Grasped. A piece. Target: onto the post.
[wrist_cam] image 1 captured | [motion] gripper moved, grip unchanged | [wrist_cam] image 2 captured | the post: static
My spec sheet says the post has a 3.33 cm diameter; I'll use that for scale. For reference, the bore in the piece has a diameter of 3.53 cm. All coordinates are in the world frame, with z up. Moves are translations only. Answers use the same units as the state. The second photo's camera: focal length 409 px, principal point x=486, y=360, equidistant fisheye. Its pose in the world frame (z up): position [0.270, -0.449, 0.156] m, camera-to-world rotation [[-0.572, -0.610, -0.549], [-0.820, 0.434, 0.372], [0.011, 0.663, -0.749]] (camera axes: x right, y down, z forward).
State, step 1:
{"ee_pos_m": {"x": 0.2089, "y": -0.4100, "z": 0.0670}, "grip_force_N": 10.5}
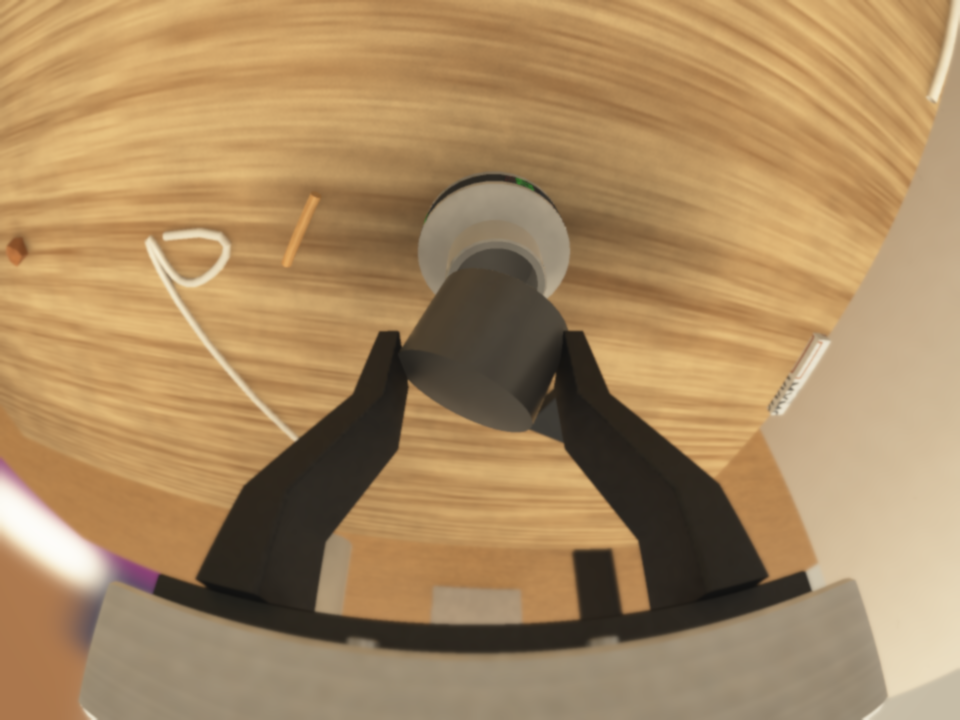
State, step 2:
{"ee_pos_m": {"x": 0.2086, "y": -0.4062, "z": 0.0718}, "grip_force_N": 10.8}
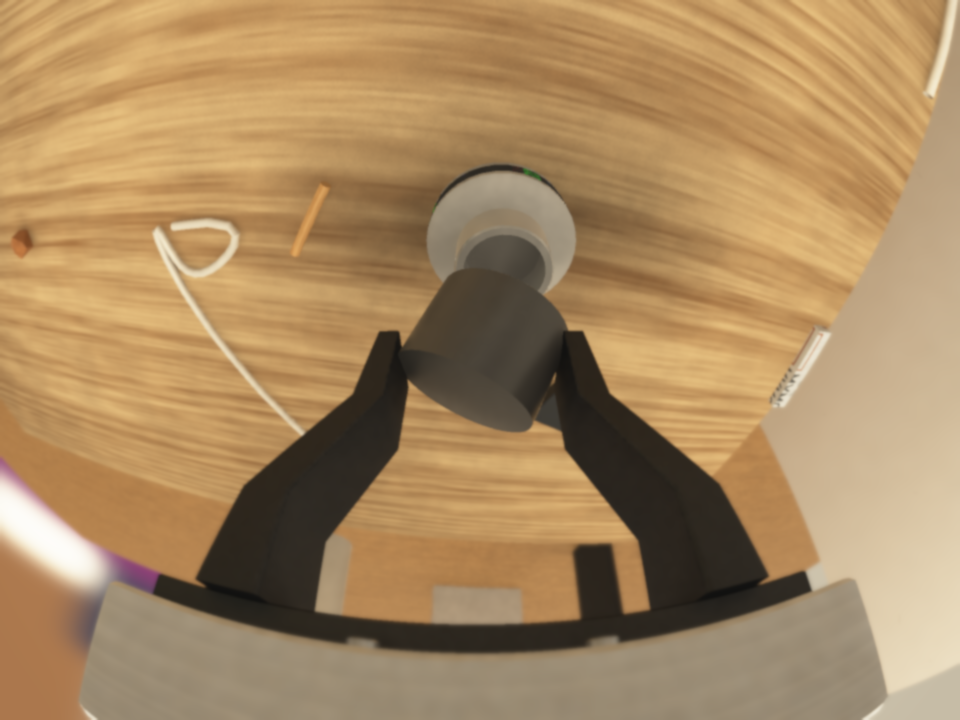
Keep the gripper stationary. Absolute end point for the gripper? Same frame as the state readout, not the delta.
{"x": 0.2086, "y": -0.4062, "z": 0.0718}

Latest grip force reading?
10.8 N
